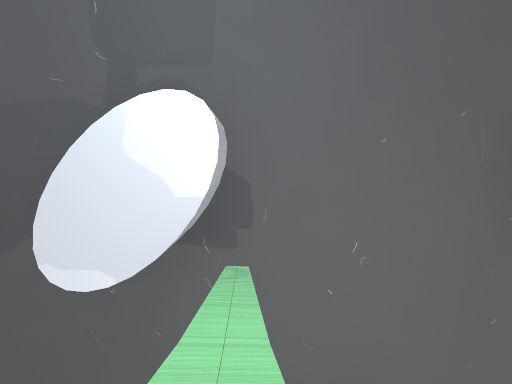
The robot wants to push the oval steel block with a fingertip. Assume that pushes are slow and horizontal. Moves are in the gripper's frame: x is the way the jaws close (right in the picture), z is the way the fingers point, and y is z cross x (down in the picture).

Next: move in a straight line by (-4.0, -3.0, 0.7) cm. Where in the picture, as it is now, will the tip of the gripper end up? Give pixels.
(159, 210)

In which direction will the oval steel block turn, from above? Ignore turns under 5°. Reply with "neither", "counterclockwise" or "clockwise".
neither

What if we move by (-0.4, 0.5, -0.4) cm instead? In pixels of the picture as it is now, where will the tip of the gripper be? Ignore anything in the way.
(228, 285)

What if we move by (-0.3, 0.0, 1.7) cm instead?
(234, 253)
